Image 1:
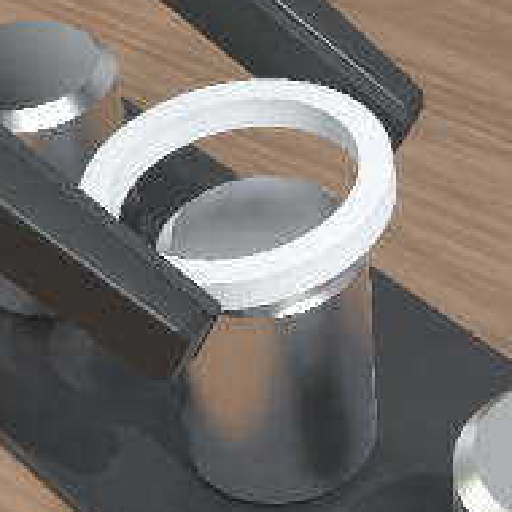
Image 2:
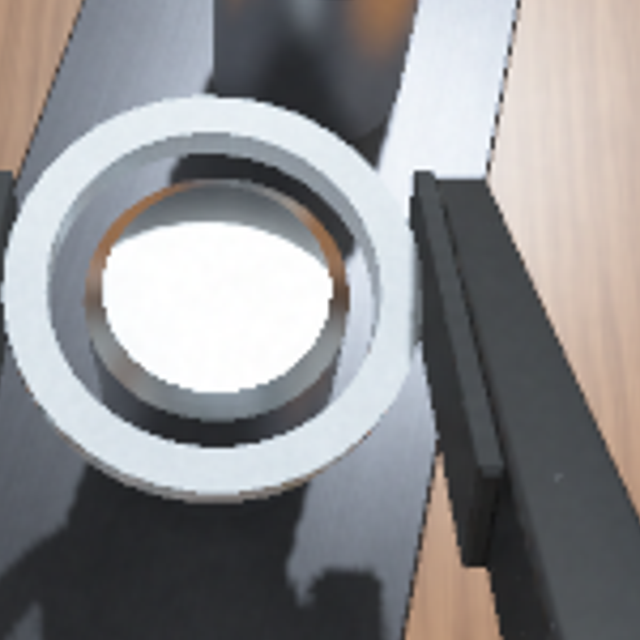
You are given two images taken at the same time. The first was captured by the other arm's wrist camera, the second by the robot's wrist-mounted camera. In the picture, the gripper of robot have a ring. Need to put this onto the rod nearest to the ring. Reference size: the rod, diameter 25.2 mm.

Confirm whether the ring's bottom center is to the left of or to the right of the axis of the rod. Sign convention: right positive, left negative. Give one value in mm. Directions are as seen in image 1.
-1.9

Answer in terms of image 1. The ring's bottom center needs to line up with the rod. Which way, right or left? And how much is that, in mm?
Right, 1.9 mm

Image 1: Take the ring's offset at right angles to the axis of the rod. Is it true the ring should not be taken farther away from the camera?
Yes

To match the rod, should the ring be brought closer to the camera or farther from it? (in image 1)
Closer

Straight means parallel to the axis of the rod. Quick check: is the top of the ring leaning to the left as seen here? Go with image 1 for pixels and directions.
Yes.

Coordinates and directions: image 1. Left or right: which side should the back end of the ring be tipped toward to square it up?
Right
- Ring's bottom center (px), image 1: (241,203)
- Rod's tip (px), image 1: (260,232)
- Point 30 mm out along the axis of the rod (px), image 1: (237,15)
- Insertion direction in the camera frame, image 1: [0.02, 0.71, 0.70]
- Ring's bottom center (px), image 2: (211,299)
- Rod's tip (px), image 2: (216,284)
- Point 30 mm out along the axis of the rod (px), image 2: (217,111)
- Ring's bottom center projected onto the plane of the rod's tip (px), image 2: (211,312)
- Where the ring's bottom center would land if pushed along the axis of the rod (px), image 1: (243,222)
